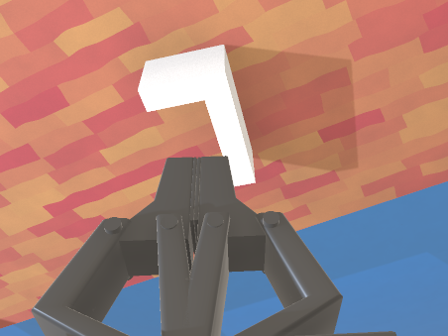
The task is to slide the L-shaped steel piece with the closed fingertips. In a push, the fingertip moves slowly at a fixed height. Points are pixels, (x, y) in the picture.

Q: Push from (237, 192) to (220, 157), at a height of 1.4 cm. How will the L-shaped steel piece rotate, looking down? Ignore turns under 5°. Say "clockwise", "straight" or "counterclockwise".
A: straight
